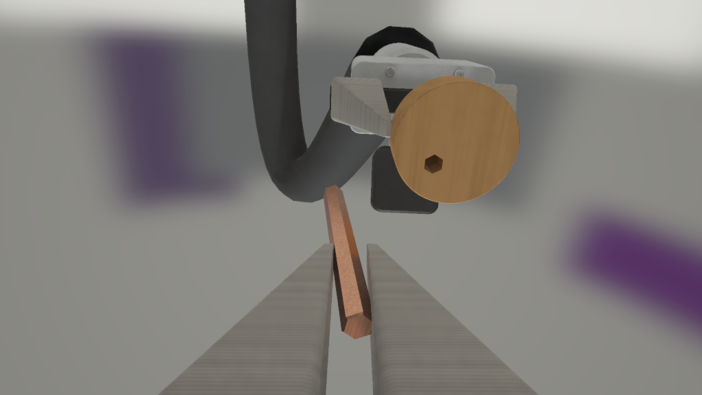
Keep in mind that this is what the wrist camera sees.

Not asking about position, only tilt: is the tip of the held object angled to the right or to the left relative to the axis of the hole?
Left
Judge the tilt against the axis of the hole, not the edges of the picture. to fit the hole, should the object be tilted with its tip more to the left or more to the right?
right
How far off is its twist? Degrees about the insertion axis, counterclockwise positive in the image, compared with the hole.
-11.6
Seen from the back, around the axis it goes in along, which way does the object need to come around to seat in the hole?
Counterclockwise
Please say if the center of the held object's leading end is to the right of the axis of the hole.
No
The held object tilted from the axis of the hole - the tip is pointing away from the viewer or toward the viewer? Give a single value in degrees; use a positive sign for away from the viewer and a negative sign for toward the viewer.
-1.9
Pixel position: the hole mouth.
(433, 164)
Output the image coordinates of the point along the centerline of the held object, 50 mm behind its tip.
(352, 291)
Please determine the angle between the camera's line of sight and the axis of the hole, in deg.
21.8°
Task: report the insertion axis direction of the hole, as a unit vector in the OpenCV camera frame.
[0.00, -0.40, 0.92]
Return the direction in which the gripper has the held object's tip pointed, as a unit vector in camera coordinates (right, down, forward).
[-0.12, -0.40, 0.91]
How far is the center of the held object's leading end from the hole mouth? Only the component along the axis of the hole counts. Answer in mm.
15 mm
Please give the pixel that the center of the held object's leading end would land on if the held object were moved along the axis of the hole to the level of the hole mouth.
(334, 177)
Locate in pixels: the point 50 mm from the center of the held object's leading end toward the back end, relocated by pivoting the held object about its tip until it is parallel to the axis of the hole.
(321, 292)
